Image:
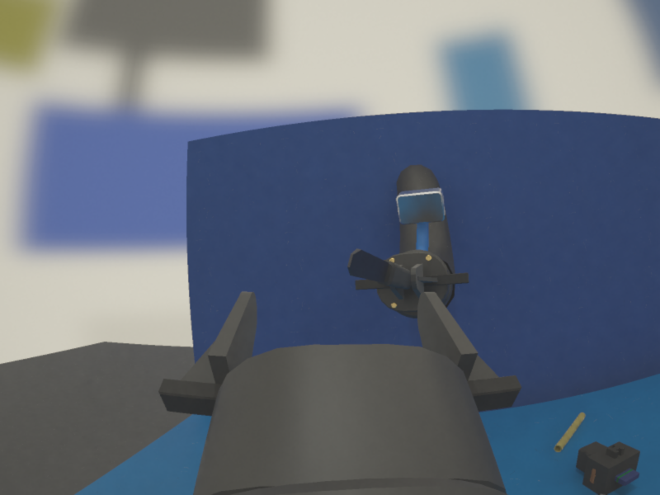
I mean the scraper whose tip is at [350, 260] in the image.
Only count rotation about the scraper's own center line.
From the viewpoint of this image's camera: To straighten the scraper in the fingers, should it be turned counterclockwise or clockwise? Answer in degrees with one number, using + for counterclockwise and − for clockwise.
+18
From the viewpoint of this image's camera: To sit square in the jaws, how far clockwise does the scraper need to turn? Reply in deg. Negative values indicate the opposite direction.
-18
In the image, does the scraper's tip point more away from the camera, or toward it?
toward
